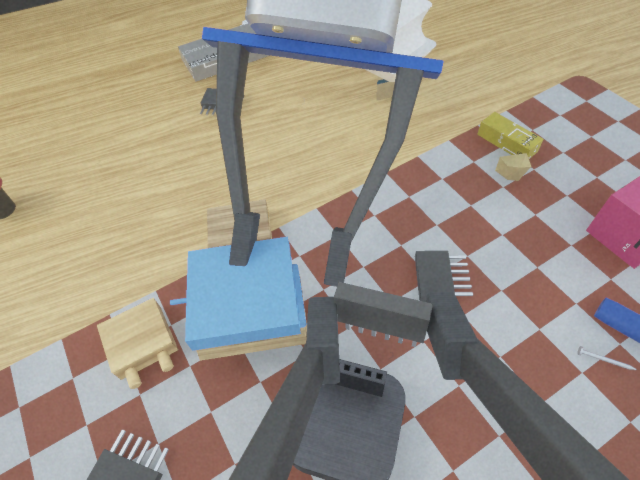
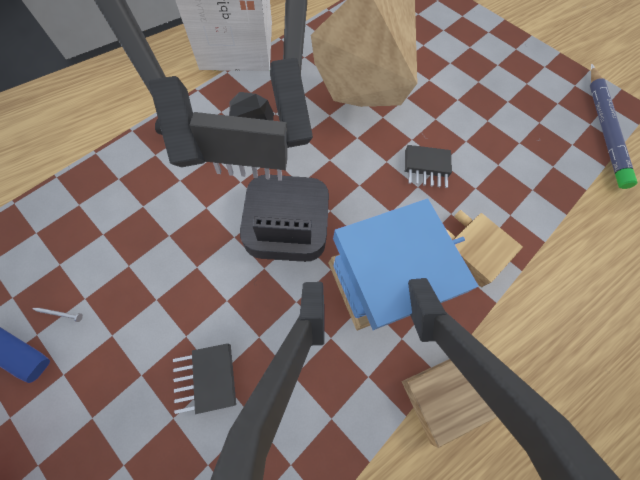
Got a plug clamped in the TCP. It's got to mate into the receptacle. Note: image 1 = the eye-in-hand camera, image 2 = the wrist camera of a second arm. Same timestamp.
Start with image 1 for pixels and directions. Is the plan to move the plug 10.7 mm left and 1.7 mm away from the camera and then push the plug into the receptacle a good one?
Yes. It's already straight, so go ahead.
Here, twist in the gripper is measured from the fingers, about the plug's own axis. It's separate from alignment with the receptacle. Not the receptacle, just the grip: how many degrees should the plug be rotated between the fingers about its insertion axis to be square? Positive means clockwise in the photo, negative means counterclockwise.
-19°
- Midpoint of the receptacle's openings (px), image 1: x=352, y=368
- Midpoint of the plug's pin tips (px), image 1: x=380, y=336
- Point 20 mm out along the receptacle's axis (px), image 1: x=352, y=352
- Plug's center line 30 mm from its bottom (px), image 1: x=382, y=300
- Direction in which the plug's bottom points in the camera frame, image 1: [0.09, 0.56, 0.82]
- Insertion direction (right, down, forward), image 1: [0.05, 0.57, 0.82]
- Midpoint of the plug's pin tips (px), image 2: x=249, y=175
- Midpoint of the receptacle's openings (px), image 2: x=282, y=223
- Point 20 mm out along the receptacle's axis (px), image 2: x=279, y=205
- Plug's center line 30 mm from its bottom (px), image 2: x=238, y=124
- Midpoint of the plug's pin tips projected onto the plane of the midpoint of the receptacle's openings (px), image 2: x=262, y=222
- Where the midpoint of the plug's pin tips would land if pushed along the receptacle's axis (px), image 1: x=375, y=374
